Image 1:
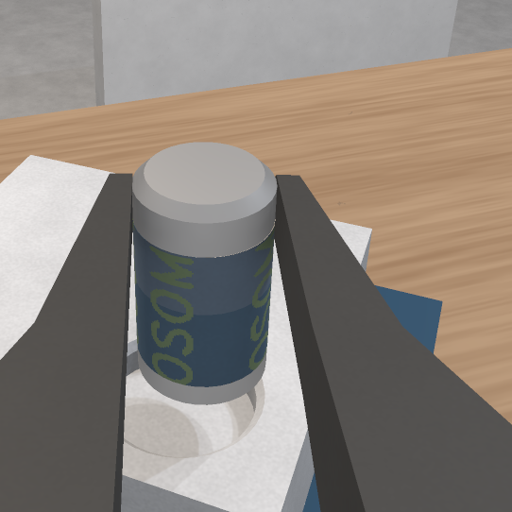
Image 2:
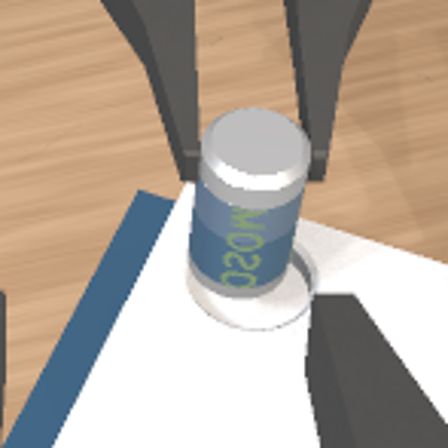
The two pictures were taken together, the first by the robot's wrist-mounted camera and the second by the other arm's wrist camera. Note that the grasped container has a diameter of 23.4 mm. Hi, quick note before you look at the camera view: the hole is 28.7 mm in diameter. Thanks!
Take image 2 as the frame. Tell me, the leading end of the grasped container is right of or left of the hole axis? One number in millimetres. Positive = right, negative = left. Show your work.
Lower end at [236, 263], hole at [251, 276]
Gap along the axis ≈ 5.4 mm
Pushed straight in, it lands at [234, 278]
Its miss has a component of 16.3 px left
Scale that way ≈ 4.28 px/mm
Offset = 16.3 / 4.28 = 3.8 mm
Answer: -3.8
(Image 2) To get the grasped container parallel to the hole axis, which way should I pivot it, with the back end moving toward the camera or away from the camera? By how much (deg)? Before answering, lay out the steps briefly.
If it were straight, the grasped container would be seen about 39° from end-on
It's seen about 38° from end-on
Its back end leans 39 - 38 = 1° toward the camera, so its lower end points away from the camera
Answer: Away, 1 deg
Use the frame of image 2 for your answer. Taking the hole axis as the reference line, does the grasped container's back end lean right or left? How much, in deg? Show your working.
Lower end at [236, 263]
30 mm back along its center line: [251, 178]
If it were straight, that would be at [249, 177]
The difference has a component of 2.1 px right
At about 4.65 px/mm, that's 2.1 / 4.65 = 0.5 mm
Its back end leans asin(0.5 / 30) = 1° that way, so its lower end points left
Answer: Right, 1 deg
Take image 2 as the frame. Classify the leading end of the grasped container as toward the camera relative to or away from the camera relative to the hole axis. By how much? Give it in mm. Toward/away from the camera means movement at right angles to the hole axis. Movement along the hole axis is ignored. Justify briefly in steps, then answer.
Image 2: lower end at [236, 263], hole at [251, 276]
Image 1: lower end at [201, 364], hole at [179, 389]
Let g be the gap along the axis, d the offset away from image 2's camera, and s the offset to the right in image 2
s ≈ -3.8 mm
In image 2 it looks 2.2 mm out along the axis: 0.62 g + 0.78 d + 0.01 s = 2.2
In image 1 it looks 4.4 mm out along the axis: 0.7 g - 0.71 d + 0.1 s = 4.4
Solving: g = 5.4 mm, d = -1.4 mm
Answer: Toward, 1.4 mm
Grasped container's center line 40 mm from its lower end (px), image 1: [204, 179]
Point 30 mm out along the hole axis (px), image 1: [181, 260]
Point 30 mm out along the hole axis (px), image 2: [264, 191]
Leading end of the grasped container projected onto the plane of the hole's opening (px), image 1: [200, 386]
